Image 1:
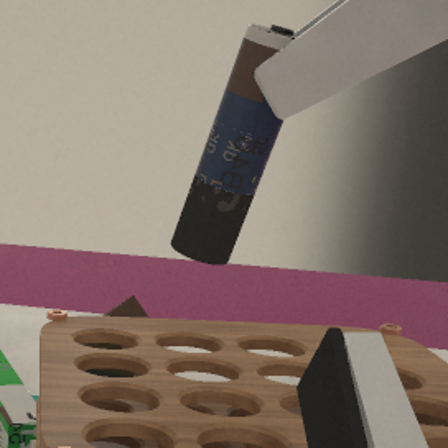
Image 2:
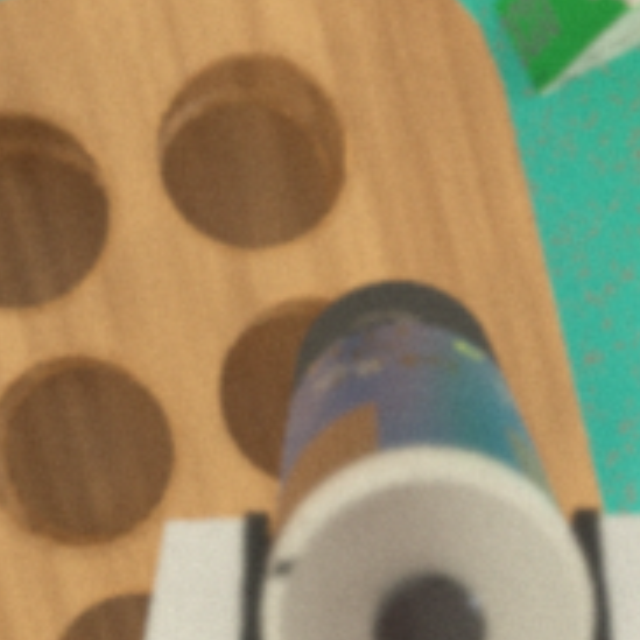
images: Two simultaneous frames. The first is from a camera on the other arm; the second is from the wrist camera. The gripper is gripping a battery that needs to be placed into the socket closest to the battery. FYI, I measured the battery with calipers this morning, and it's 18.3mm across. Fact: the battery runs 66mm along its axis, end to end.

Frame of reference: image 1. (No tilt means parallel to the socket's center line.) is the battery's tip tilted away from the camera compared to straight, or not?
yes
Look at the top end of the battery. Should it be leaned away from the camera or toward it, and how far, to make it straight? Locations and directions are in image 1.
Away from the camera, 6.2 degrees
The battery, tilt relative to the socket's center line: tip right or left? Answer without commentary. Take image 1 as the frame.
left
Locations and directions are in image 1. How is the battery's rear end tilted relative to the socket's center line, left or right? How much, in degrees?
13.7° right
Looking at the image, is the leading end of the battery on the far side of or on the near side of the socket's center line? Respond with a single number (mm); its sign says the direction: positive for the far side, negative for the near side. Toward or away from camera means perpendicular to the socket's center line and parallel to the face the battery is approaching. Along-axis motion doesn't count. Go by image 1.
5.2
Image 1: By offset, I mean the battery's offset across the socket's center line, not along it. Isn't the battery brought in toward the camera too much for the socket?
No
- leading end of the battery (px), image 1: (198, 253)
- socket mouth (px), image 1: (188, 342)
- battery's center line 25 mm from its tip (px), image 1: (228, 174)
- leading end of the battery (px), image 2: (395, 380)
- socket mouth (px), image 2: (314, 391)
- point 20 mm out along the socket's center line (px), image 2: (331, 385)
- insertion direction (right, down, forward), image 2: [-0.10, -0.09, 0.99]
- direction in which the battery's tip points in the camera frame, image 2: [0.00, -0.33, 0.94]
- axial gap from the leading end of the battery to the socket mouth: 26.9 mm
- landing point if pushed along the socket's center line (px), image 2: (364, 390)
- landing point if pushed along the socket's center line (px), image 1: (189, 337)
